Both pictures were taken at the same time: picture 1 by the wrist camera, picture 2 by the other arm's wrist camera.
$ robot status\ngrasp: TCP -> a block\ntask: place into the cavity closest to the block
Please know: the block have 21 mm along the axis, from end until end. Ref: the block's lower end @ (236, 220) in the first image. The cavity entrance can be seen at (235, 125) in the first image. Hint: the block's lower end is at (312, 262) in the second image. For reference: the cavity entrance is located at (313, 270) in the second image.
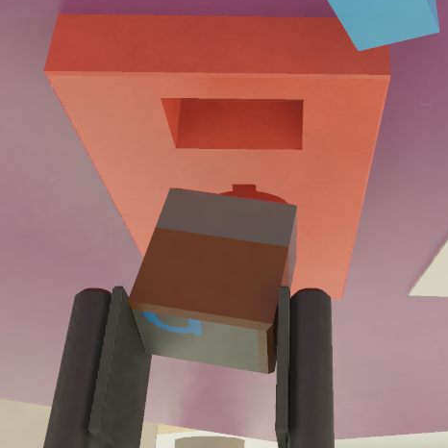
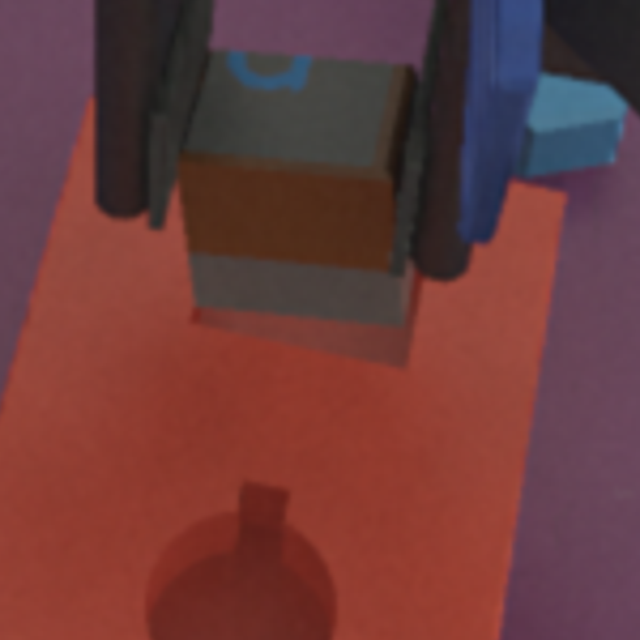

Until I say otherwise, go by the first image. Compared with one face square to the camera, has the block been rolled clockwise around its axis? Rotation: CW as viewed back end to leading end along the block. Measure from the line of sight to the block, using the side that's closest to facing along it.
no
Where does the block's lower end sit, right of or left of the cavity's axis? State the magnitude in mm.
right, 1.1 mm
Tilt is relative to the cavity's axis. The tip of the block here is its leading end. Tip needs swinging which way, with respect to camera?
Toward the camera.
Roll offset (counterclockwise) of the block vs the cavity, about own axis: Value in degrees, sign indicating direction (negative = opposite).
1
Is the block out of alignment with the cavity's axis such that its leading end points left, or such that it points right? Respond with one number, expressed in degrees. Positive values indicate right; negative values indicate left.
10
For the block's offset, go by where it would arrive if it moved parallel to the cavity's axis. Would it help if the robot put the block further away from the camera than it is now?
No
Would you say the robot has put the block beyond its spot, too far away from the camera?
Yes
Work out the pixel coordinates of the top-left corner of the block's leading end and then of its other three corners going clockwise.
(176, 187), (293, 204), (292, 251), (185, 235)
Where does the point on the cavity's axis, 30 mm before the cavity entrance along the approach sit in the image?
(223, 309)
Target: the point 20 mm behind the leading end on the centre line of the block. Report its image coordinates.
(204, 337)
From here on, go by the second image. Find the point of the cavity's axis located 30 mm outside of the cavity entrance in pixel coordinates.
(328, 118)
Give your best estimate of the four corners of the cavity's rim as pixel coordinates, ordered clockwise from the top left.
(225, 176), (434, 219), (406, 370), (188, 323)
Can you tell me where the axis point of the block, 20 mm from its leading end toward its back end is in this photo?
(297, 113)
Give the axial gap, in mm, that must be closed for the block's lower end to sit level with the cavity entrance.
14.1 mm
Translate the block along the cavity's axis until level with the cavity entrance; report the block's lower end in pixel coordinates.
(306, 329)
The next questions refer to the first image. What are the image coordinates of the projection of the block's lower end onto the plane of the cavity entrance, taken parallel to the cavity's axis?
(241, 144)
